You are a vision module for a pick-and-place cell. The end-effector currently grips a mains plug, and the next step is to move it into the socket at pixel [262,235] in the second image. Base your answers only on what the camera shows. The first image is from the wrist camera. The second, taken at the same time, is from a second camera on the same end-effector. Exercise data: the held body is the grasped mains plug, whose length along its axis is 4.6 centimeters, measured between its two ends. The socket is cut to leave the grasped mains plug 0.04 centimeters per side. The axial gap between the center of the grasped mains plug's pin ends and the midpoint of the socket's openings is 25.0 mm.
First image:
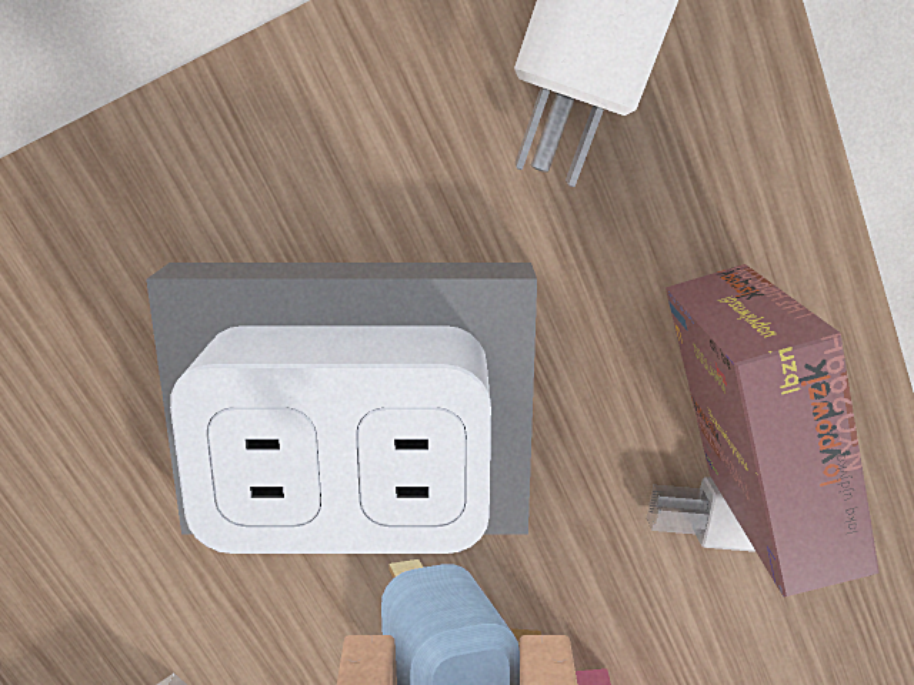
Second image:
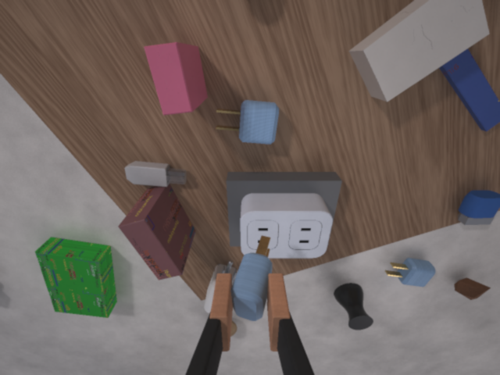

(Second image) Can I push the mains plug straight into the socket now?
No. Tilt the mains plug's tail end 17.9° to the right and 9.1° toward the viewer, pivoting on its leading end. Move the mains plug 1.9 mm to the left and 15.4 mm away from the viewer. Then guide it straight in.
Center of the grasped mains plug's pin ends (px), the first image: [404, 592]
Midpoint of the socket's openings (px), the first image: [412, 468]
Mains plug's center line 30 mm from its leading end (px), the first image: [444, 669]
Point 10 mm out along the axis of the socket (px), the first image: [409, 490]
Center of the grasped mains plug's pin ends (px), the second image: [265, 242]
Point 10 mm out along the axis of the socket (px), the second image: [263, 244]
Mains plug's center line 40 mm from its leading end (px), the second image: [248, 298]
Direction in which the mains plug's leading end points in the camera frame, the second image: [0.29, -0.62, 0.73]
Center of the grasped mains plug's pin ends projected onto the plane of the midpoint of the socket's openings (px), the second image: [264, 220]
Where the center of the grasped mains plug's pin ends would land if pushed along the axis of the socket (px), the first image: [411, 526]
